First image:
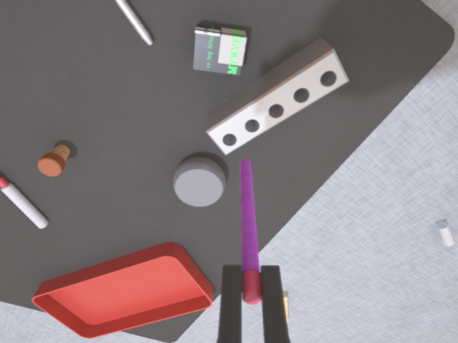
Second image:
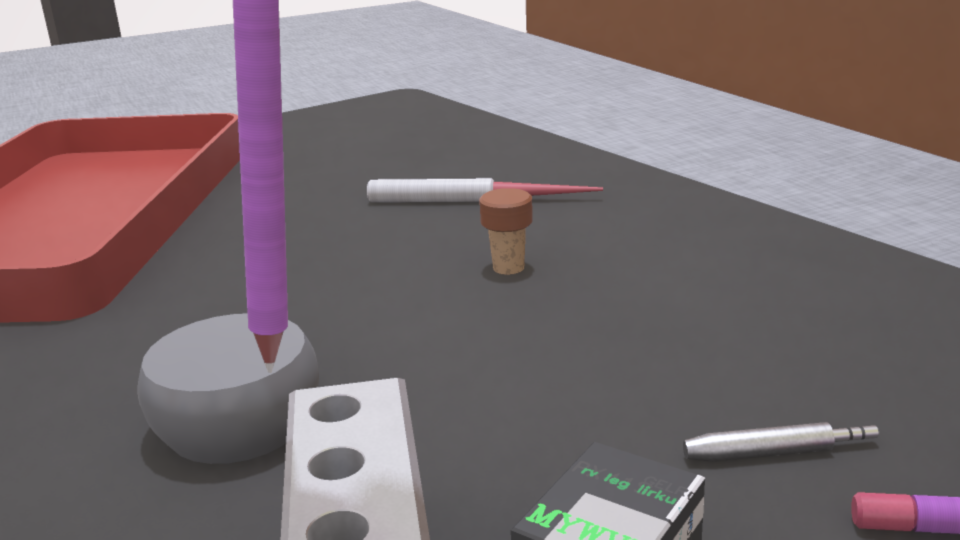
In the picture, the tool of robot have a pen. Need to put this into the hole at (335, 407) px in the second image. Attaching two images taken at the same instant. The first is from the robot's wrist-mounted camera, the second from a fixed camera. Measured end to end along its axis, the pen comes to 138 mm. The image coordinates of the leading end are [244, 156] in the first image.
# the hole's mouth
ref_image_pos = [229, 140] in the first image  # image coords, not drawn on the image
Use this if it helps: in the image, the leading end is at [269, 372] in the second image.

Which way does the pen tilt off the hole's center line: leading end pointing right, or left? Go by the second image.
Left
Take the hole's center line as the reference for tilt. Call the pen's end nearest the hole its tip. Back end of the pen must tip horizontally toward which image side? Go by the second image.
Left
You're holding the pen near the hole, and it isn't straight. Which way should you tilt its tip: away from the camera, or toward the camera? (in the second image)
toward
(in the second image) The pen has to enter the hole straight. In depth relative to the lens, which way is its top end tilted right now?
Toward the lens
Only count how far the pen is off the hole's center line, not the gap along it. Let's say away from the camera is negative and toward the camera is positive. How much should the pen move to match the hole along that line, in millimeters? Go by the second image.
-4.6 mm
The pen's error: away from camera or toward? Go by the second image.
Toward the camera.
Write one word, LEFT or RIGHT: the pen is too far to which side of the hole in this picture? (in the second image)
LEFT
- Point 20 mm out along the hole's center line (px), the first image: [230, 152]
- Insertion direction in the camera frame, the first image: [-0.02, -0.58, 0.82]
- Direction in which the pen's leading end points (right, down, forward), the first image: [0.02, -0.49, 0.87]
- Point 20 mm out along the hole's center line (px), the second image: [325, 333]
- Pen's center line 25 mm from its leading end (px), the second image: [266, 271]
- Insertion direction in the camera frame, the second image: [0.05, 0.91, 0.41]
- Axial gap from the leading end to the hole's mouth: 15.0 mm
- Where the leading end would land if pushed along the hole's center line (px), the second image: [279, 428]
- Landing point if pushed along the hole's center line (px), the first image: [243, 147]
